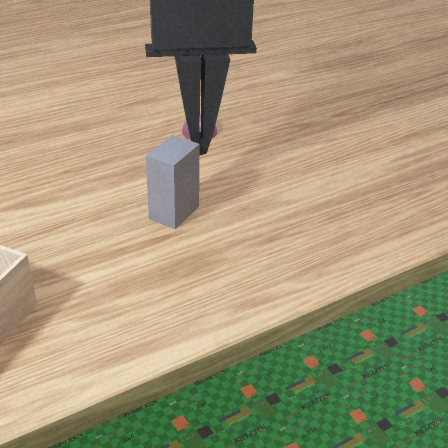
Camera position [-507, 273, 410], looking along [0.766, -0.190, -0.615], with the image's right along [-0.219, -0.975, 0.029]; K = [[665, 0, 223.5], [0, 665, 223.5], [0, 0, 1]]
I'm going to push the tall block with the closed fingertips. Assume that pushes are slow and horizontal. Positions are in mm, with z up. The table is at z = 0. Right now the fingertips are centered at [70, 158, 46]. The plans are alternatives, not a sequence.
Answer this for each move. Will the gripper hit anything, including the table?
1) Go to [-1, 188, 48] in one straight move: Yes
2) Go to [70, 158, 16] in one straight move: No
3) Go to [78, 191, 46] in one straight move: No
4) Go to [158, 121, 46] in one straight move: No
